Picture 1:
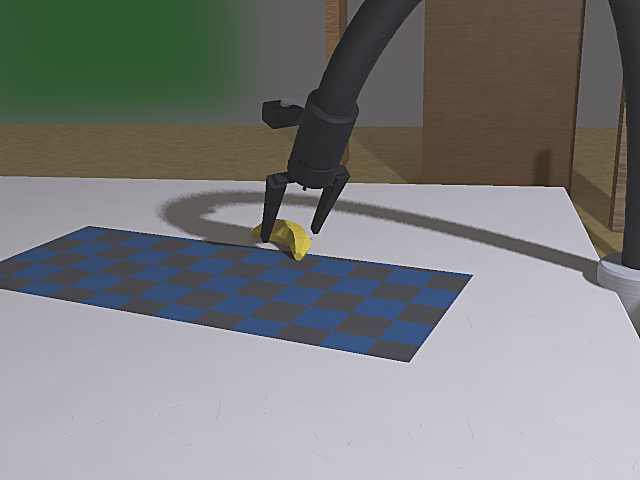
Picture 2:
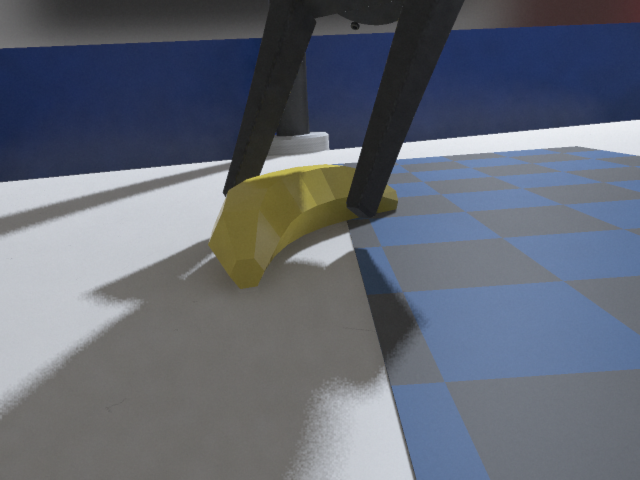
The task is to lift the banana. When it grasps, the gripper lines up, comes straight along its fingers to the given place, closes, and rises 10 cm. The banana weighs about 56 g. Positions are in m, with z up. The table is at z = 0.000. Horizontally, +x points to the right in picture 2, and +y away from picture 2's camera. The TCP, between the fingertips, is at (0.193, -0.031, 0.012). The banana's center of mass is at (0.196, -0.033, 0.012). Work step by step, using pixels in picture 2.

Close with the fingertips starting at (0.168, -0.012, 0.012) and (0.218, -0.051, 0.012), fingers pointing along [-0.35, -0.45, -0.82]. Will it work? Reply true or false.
Open fingertips: (239, 201) and (352, 212)
Their height above the table: 0.012 m
Way in: clear.
The fingers overlap it by 0.022 m from their tips.
Width at the pads: 0.031 m
Once gripped, the pads press on it about 10° from head-on.
Weight: about 56 g
Center of mass: (297, 206)
The pads can hold that.
Answer: true
